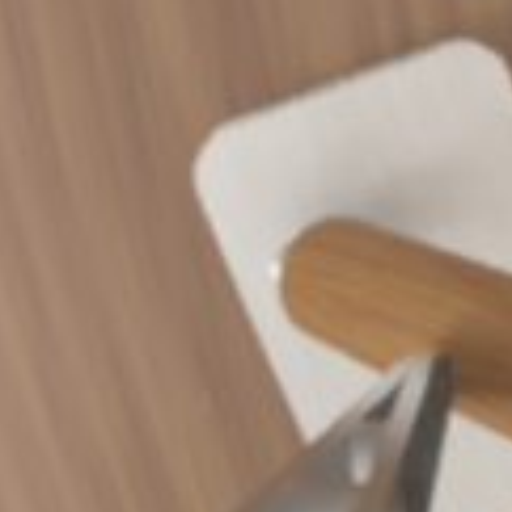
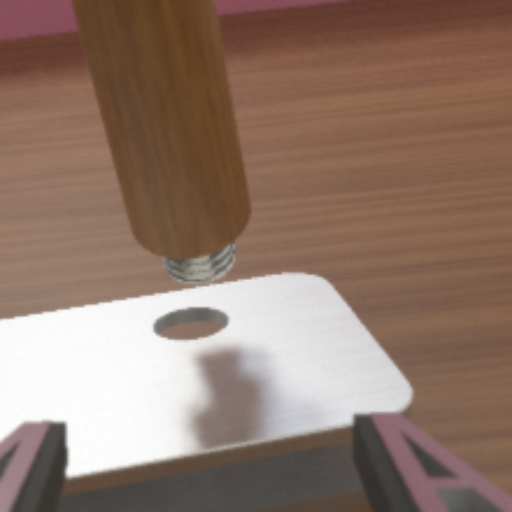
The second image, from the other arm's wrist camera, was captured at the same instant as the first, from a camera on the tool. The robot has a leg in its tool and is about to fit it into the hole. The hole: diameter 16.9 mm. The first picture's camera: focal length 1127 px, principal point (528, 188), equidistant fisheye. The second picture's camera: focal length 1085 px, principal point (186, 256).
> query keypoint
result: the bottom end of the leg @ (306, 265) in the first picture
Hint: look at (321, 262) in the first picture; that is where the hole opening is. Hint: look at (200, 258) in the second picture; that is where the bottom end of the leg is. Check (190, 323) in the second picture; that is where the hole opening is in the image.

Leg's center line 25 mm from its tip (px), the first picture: (364, 291)
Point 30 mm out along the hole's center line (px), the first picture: (321, 301)
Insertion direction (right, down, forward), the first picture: [-0.18, -0.18, 0.97]
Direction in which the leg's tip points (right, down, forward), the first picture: [-0.60, -0.13, 0.79]
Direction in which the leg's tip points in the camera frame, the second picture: [0.16, 0.67, 0.73]
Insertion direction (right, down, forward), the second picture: [0.11, 0.93, 0.36]
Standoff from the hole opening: 13.7 mm
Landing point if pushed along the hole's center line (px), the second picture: (206, 316)
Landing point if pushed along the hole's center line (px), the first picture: (306, 249)
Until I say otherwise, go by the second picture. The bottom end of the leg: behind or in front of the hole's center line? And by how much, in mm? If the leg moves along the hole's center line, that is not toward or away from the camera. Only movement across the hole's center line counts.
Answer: 2.3 mm behind
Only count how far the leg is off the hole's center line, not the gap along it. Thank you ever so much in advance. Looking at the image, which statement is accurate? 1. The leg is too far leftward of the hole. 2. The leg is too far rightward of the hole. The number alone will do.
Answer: 2
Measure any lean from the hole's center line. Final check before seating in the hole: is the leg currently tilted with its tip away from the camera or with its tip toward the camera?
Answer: It is tilted with its tip 26° away from the camera.
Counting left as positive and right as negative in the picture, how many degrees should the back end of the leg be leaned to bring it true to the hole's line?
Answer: -4°
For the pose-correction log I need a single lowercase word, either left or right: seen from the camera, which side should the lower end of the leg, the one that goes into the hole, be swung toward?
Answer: left
